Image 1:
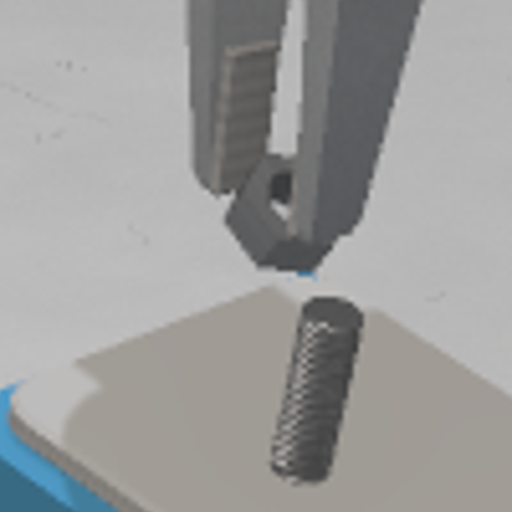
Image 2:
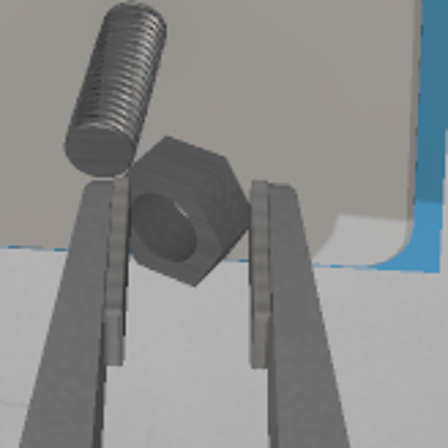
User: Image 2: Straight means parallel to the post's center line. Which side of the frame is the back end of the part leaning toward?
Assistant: Left
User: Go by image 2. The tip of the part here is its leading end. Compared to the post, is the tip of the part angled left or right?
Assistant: Right.
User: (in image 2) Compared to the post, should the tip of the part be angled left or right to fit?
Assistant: Left.
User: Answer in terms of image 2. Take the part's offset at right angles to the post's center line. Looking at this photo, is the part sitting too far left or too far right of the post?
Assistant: It's sitting too far right.
